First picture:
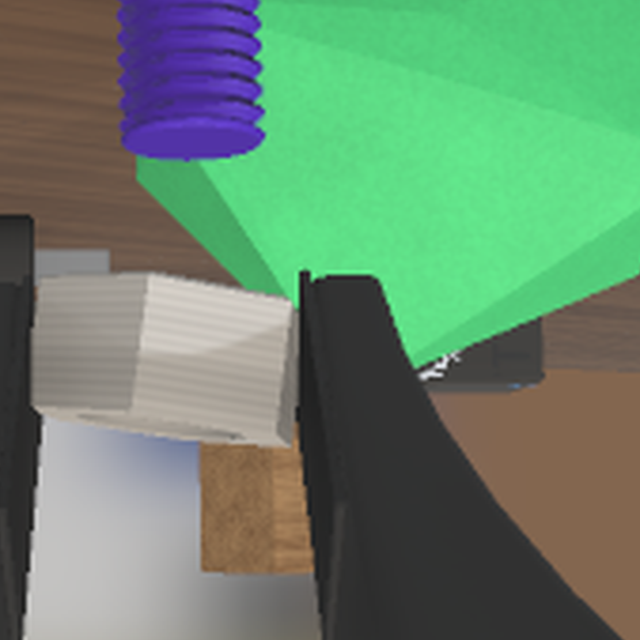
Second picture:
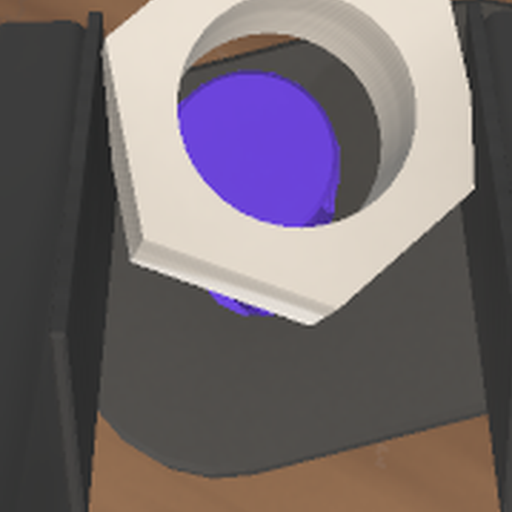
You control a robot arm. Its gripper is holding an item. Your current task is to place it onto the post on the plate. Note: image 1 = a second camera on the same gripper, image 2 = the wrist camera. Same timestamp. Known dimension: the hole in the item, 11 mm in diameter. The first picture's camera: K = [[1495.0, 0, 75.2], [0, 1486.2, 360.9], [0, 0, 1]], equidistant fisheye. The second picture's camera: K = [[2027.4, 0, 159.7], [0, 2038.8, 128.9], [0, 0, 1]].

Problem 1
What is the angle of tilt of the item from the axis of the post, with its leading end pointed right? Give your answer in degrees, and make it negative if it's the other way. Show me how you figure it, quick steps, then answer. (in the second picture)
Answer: Leading end at [271, 141]
10 mm back along its center line: [302, 100]
If it were straight, that would be at [269, 99]
The difference has a component of 32.8 px right
At about 22.44 px/mm, that's 32.8 / 22.44 = 1.5 mm
Its rear end leans asin(1.5 / 10) = 9° that way, so its leading end points left
So: -9

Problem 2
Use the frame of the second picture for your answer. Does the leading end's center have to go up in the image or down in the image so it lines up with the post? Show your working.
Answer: Leading end at [271, 141], post at [249, 155]
Gap along the axis ≈ 10.7 mm
Pushed straight on, it lands at [273, 178]
Its miss has a component of 24.1 px down in the image
Scale that way ≈ 18.09 px/mm
Offset = 24.1 / 18.09 = 1.3 mm
So: up

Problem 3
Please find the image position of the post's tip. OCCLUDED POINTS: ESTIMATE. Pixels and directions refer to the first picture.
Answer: [192, 144]

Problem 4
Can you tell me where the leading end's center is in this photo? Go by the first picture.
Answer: [177, 298]

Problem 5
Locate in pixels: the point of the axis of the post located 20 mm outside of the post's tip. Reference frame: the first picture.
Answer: [199, 441]

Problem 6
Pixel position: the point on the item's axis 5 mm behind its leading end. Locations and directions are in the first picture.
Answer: [167, 373]

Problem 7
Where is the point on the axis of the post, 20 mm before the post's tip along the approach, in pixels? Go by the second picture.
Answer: [240, 73]

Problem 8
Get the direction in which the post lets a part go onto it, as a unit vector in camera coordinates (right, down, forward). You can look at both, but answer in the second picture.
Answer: [0.06, 0.19, 0.98]

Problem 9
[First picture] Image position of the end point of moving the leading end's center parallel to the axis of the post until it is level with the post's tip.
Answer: [173, 139]
